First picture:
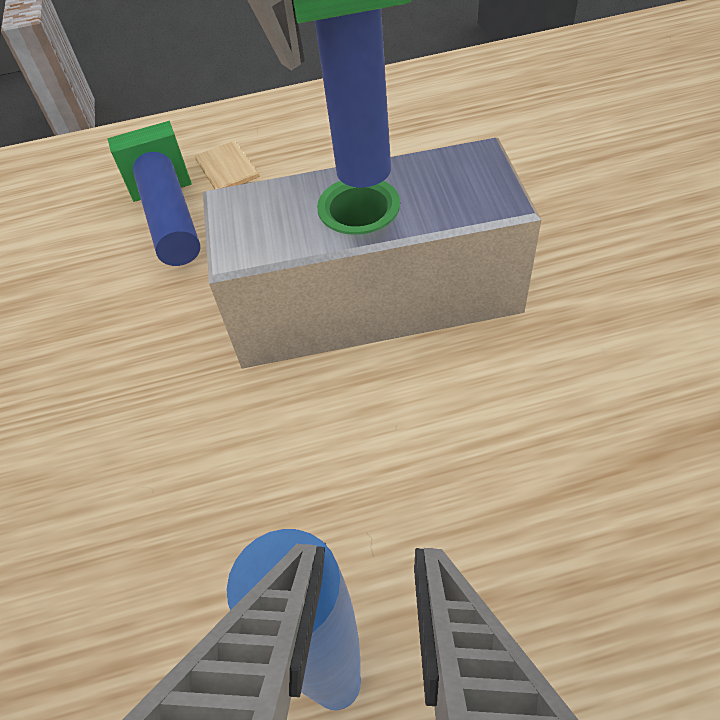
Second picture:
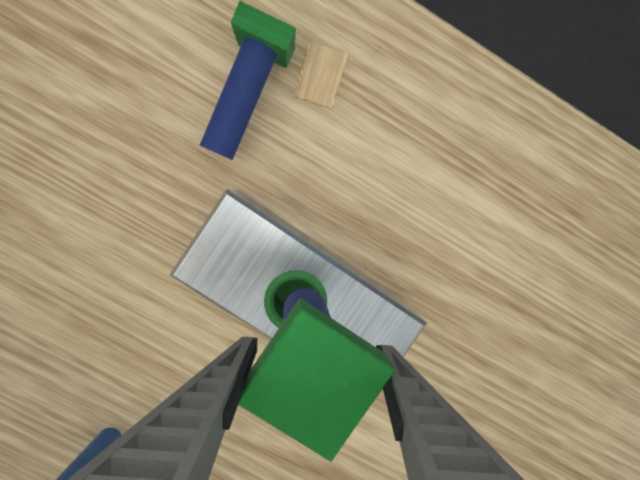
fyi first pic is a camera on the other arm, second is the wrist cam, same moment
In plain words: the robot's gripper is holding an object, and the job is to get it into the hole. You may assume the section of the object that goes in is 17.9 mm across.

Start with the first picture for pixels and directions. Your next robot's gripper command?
Shift the object 2.8 mm left and 2.4 mm towards the camera. Then push it straight in.
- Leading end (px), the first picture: (363, 169)
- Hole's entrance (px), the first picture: (358, 203)
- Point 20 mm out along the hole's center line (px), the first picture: (353, 153)
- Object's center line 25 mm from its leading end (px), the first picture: (356, 100)
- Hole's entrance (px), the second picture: (295, 302)
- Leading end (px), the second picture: (305, 309)
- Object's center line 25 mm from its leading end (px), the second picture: (308, 329)
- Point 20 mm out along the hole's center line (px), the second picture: (296, 315)
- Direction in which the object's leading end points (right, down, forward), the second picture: [-0.05, -0.08, 1.00]
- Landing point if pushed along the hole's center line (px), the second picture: (304, 302)
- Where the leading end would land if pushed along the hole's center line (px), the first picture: (366, 197)
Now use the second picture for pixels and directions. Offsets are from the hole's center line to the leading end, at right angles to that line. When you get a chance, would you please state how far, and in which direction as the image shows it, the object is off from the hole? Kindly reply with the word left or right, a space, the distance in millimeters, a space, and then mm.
right 3.7 mm
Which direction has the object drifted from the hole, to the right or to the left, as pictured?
It has drifted to the right.
